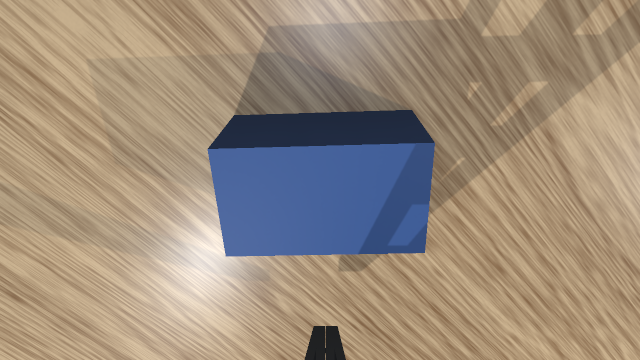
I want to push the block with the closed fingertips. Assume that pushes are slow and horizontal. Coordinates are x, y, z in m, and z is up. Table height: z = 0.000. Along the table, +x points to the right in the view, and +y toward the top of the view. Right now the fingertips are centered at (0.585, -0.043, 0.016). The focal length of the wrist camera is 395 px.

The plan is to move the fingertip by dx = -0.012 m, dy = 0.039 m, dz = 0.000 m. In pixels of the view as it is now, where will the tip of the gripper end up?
(278, 215)

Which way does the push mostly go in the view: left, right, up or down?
up

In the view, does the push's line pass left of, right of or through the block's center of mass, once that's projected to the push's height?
Left of it

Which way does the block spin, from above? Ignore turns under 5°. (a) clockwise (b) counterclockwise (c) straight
a

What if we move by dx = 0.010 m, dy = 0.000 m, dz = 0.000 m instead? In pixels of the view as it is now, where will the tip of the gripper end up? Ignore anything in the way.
(361, 331)
